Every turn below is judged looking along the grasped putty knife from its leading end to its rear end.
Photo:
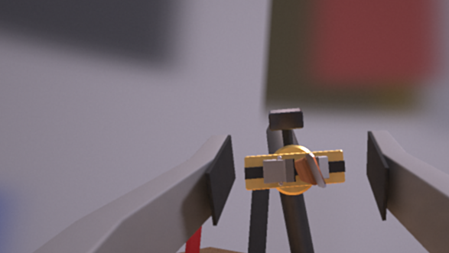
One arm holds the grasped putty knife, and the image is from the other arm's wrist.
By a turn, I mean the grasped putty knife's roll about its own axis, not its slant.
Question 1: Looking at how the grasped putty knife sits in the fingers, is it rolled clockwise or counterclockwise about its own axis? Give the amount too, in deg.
19° counterclockwise
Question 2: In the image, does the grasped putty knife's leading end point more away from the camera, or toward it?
Toward
